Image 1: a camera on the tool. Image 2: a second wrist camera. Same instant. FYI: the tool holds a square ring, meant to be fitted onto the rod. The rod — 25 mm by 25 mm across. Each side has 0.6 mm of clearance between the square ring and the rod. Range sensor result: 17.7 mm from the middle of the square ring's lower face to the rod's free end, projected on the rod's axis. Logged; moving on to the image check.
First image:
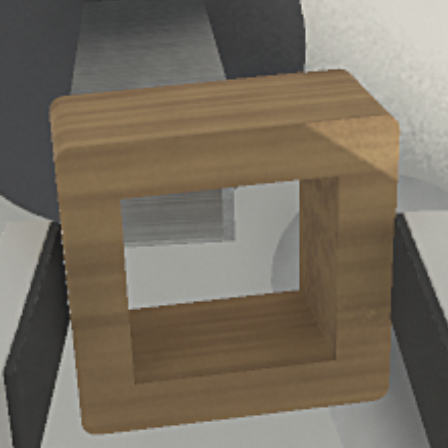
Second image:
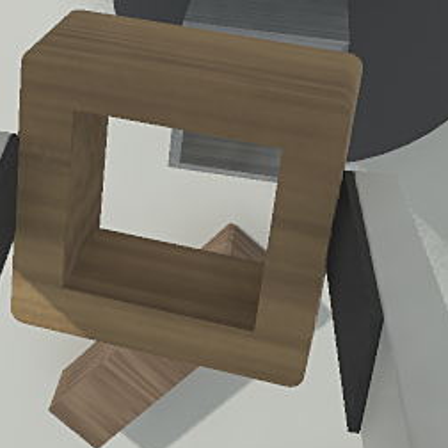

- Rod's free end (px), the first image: (154, 181)
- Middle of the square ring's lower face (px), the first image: (207, 219)
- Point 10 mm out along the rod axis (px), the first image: (156, 209)
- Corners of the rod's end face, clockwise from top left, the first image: (82, 122), (219, 114), (223, 236), (92, 244)
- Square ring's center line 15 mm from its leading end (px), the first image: (229, 272)
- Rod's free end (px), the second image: (253, 112)
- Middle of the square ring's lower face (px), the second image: (195, 165)
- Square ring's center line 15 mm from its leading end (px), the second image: (170, 213)
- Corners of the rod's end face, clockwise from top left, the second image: (193, 39), (333, 57), (312, 182), (179, 163)
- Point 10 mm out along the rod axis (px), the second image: (249, 138)
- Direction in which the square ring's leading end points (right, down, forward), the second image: [0.30, -0.38, 0.88]
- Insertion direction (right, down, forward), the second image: [0.20, -0.40, 0.89]
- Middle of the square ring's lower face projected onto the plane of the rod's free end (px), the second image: (207, 116)
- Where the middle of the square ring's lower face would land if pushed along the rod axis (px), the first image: (198, 167)
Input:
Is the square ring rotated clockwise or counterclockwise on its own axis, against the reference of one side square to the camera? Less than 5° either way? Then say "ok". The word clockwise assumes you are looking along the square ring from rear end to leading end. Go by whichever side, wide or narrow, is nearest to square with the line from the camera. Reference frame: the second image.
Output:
Counterclockwise
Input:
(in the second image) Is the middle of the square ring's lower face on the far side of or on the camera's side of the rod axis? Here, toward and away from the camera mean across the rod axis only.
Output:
Far side
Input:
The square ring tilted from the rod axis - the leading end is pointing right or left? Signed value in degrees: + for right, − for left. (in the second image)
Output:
6
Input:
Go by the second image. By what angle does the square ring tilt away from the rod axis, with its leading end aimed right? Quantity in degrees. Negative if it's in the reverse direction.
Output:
6
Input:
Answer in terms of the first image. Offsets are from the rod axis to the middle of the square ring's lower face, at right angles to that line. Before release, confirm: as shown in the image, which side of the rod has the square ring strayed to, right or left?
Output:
Right
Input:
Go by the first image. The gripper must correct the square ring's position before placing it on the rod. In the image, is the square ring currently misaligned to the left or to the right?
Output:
To the right
